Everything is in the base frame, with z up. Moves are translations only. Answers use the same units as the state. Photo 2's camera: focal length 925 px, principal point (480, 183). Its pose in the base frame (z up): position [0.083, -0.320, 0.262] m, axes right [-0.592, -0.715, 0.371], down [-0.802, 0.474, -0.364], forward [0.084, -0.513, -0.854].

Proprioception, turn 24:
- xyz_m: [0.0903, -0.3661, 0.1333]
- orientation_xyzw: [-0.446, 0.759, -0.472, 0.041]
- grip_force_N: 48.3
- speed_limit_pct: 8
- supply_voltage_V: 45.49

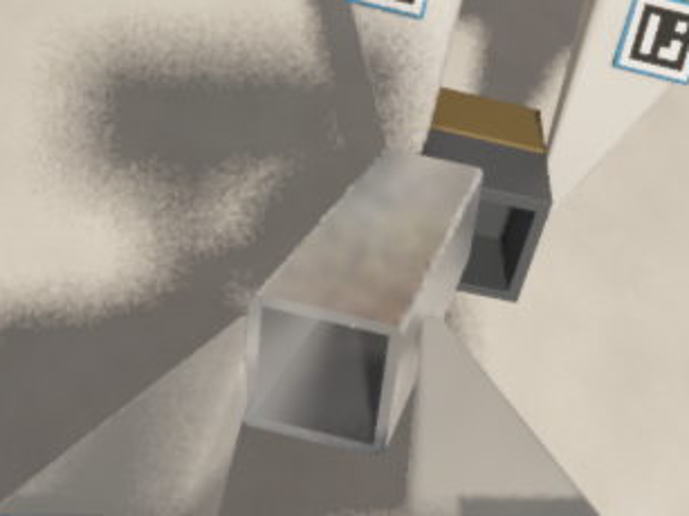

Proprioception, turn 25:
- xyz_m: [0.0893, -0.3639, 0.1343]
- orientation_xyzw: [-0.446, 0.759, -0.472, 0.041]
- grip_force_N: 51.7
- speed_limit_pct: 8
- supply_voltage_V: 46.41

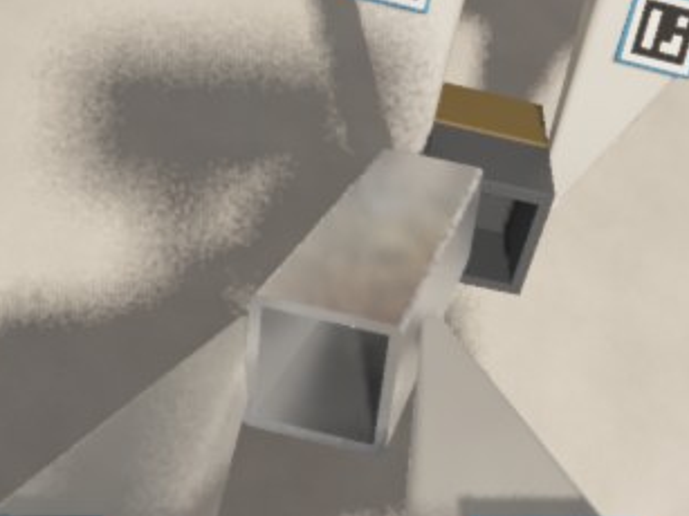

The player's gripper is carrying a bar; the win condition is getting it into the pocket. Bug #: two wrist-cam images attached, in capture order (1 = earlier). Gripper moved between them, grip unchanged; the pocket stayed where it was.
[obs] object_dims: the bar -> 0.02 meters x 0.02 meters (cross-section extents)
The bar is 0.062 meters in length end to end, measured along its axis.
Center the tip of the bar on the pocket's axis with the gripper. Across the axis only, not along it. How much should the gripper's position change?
[-0.0158, -0.0047, -0.0081]
